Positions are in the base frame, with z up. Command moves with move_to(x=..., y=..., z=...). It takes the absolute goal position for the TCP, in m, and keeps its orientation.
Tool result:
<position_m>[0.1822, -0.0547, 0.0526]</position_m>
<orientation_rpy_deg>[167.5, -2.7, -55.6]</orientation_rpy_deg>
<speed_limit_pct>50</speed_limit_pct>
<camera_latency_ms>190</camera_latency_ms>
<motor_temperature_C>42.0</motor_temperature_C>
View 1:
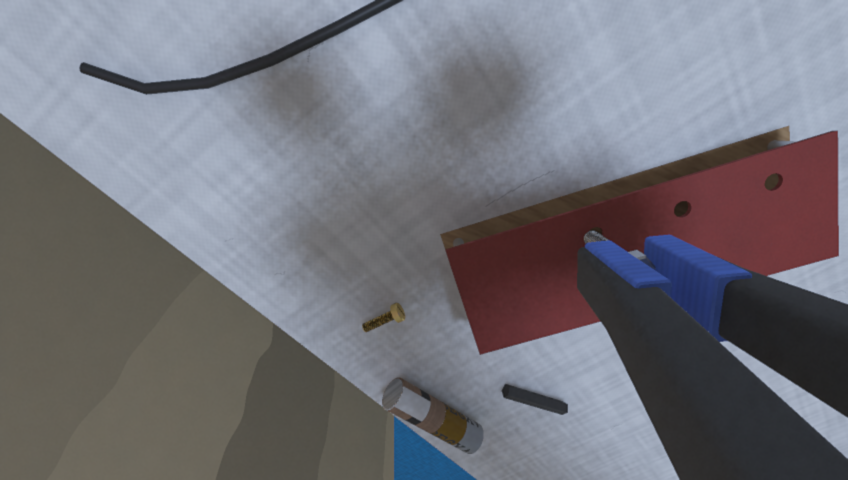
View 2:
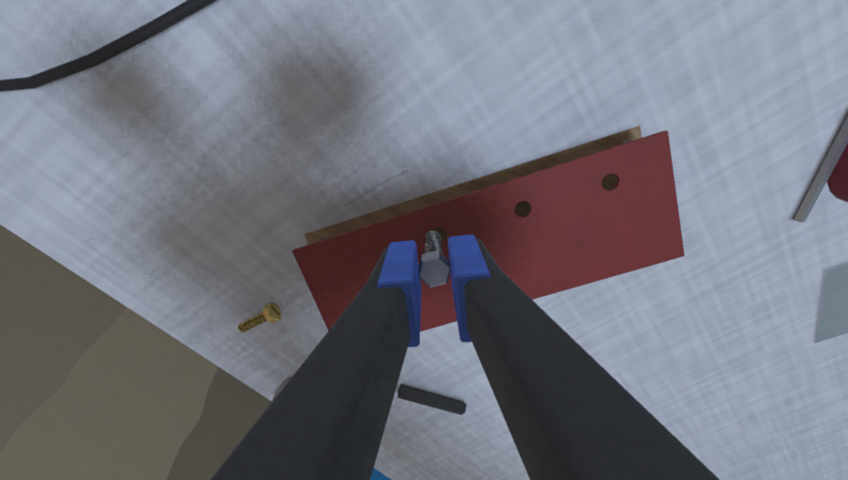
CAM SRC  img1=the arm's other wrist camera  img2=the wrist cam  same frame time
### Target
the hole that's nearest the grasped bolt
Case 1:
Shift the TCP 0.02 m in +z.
move_to(x=0.1822, y=-0.0547, z=0.0726)
